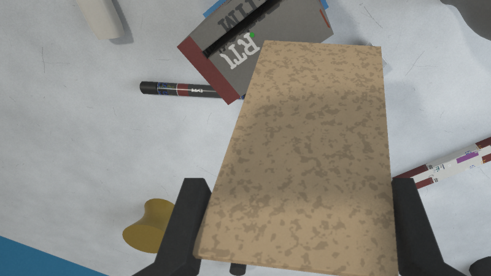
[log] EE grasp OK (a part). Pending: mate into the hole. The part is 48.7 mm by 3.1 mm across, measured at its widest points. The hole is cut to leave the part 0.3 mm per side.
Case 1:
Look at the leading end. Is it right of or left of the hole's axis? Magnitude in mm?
Right, 33.2 mm
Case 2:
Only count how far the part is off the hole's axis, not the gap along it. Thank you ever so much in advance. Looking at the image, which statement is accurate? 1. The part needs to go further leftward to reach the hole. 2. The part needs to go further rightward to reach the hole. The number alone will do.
1
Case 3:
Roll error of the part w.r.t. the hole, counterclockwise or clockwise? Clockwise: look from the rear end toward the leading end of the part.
Clockwise
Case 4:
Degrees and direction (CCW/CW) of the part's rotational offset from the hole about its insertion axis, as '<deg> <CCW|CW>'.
33.2 CW
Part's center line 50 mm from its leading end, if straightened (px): (333, 99)
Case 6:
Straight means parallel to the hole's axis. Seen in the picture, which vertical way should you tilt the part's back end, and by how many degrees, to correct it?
Up, 14.3°
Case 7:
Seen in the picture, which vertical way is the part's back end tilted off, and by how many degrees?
Down, 14.3°
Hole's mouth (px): (244, 24)
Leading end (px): (321, 46)
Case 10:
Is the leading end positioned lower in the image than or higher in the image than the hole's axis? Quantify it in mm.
Lower, 6.1 mm
